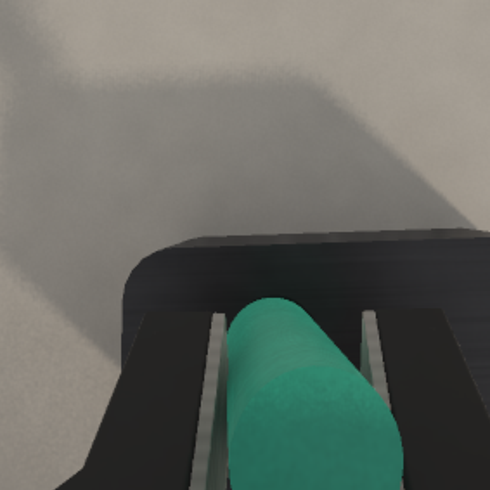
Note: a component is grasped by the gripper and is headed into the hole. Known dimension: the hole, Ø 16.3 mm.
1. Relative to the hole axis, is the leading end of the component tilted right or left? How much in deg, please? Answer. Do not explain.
6° left
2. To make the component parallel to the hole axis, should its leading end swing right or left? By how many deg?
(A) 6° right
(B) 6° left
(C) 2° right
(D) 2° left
A
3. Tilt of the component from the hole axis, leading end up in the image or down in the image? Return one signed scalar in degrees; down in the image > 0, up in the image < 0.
1
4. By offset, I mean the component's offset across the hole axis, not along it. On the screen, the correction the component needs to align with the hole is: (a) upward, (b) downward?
(b) downward
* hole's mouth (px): (274, 344)
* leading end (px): (272, 347)
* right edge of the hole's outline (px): (320, 344)
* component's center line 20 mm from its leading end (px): (284, 378)
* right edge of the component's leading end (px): (319, 346)
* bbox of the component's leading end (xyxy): [225, 297, 319, 398]
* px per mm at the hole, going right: 5.7
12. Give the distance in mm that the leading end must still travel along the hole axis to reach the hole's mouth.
Can't tell exactly from nearly end-on: about 15 to 29 mm. A look from the side would help.
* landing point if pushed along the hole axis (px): (275, 324)
